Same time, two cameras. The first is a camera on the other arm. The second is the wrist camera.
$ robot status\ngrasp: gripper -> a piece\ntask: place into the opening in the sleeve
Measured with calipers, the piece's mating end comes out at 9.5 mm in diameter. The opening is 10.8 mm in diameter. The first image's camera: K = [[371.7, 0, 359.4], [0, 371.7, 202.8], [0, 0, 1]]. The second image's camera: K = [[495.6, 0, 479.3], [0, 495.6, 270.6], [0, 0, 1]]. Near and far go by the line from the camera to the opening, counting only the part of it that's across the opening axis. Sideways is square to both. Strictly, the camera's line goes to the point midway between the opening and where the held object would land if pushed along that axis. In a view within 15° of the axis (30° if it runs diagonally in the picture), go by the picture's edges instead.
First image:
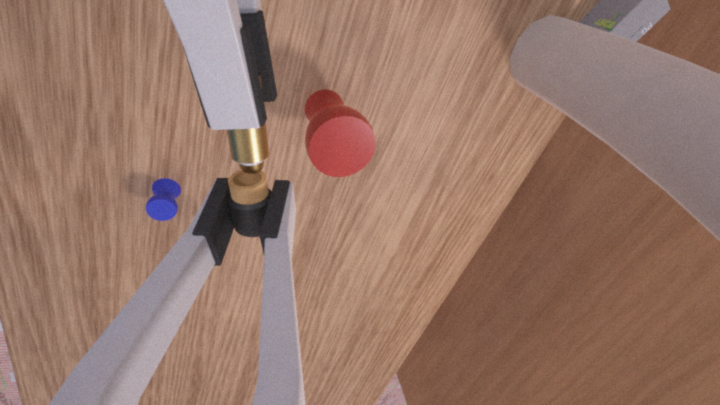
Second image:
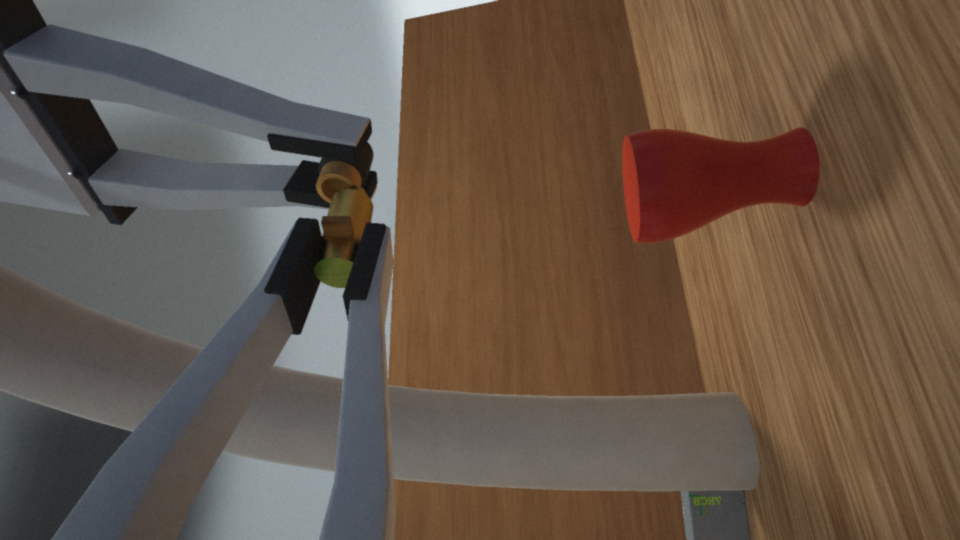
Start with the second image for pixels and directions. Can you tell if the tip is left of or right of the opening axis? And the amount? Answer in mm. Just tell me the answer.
right, 5.9 mm
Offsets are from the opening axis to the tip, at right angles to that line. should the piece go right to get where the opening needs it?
no
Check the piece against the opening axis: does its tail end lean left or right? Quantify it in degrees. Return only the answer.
right, 4°
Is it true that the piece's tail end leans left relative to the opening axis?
no
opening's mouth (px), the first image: [247, 178]
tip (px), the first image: [252, 169]
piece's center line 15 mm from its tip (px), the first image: [247, 133]
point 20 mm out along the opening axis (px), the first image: [238, 130]
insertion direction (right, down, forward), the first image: [-0.03, 0.79, 0.61]
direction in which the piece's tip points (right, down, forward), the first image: [-0.03, 0.84, 0.55]
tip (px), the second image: [354, 193]
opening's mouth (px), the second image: [336, 190]
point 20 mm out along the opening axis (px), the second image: [322, 230]
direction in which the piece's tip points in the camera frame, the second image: [-0.03, -0.76, 0.65]
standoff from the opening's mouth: 0.4 mm
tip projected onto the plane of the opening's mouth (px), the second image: [354, 192]
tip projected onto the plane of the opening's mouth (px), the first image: [252, 169]
